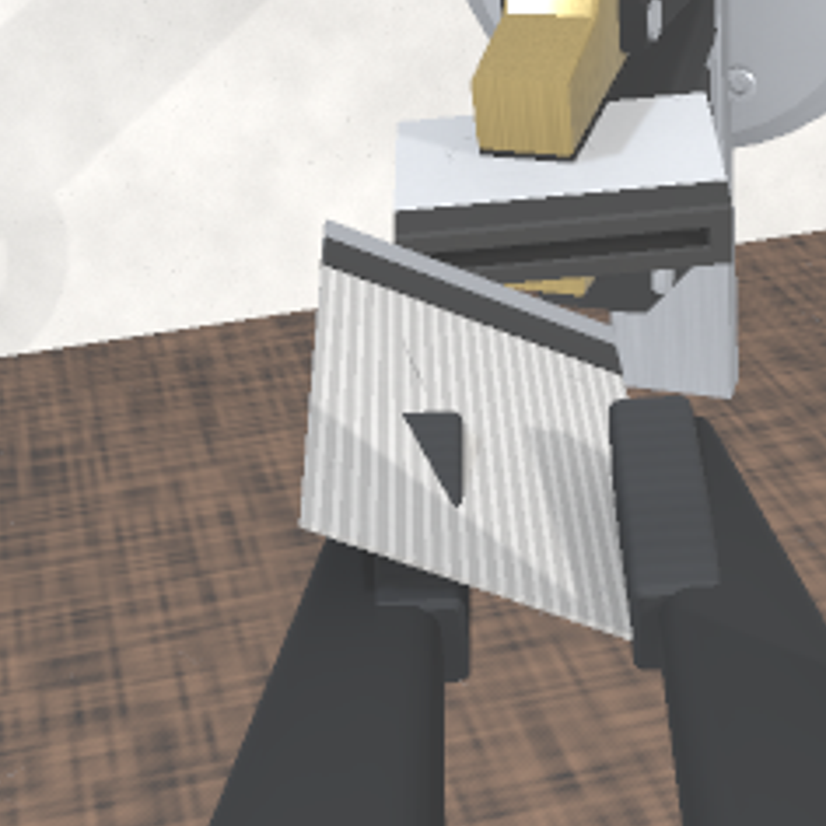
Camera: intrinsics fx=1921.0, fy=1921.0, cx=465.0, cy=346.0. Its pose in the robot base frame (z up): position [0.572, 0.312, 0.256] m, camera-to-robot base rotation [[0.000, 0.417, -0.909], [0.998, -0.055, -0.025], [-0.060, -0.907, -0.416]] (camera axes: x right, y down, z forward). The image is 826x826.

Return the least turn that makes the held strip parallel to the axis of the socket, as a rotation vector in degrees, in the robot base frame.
[0, 10, -2]
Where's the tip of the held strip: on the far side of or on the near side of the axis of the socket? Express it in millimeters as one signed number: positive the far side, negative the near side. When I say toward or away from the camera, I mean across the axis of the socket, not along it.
-11
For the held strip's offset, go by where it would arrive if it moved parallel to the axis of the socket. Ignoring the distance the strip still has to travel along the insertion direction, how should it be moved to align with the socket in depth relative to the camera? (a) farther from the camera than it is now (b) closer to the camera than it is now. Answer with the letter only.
a
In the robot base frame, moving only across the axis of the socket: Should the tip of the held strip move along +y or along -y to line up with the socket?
+y
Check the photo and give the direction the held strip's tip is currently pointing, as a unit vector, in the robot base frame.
[-1.00, -0.03, 0.02]
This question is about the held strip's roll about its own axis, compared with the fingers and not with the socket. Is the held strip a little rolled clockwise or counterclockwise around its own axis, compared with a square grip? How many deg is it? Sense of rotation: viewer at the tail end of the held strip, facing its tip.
clockwise, 27 degrees
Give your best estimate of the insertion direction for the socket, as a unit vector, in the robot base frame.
[-0.98, 0.00, 0.19]
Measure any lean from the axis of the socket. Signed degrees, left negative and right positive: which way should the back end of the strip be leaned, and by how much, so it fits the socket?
-2°
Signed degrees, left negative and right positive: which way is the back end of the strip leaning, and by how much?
+2°
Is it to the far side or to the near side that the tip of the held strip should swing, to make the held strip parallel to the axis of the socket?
near side
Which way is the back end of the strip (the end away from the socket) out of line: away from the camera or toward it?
Toward it
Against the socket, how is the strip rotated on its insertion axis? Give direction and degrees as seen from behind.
Clockwise 29°
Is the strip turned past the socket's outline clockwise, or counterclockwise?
clockwise
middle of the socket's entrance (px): (564,251)
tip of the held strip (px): (469,277)
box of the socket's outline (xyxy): [420, 229, 708, 273]
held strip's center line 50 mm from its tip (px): (498,577)
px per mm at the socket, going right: 9.9
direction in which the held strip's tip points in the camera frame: [-0.04, -0.43, 0.90]
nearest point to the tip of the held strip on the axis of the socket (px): (576,367)
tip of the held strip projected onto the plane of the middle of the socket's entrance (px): (467,165)
